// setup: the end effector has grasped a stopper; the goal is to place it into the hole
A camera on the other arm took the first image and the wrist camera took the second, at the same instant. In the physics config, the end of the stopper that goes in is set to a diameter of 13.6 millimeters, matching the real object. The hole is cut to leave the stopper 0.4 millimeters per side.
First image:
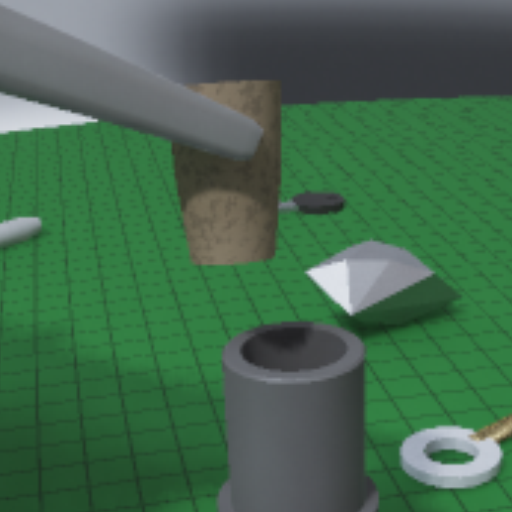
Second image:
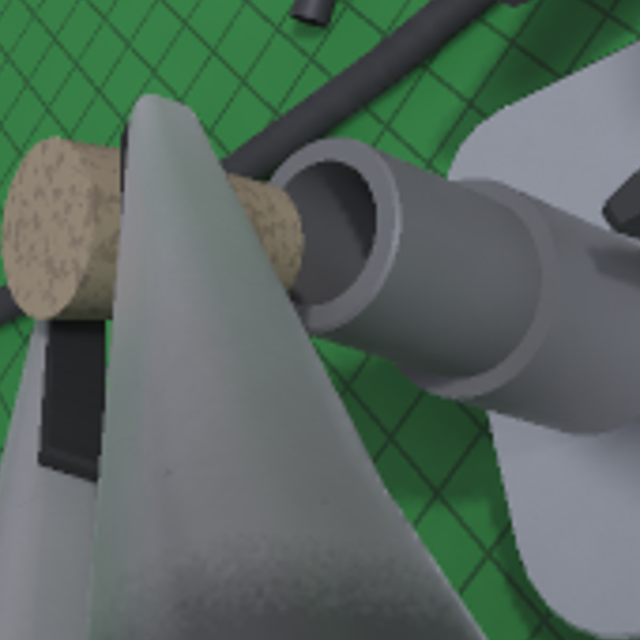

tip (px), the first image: (233, 258)
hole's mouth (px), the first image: (293, 348)
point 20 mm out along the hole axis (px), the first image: (290, 204)
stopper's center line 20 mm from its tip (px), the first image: (224, 101)
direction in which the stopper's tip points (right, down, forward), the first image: [0.03, 0.94, 0.34]
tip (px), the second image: (262, 245)
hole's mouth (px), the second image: (318, 231)
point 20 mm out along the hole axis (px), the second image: (171, 177)
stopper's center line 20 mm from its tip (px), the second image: (69, 229)
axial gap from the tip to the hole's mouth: 13 mm
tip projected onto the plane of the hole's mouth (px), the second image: (360, 280)
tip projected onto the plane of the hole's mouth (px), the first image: (237, 354)
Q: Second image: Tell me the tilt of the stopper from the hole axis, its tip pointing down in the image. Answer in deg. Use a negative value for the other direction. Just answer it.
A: -11
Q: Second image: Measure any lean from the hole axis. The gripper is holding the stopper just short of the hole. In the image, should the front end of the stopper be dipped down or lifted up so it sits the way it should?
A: down
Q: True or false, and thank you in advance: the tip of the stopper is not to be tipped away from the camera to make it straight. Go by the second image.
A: False
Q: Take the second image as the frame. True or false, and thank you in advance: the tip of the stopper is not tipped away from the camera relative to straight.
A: True
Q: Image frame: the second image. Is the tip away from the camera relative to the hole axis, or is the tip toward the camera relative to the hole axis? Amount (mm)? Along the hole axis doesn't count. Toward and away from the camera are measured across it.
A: toward, 7 mm
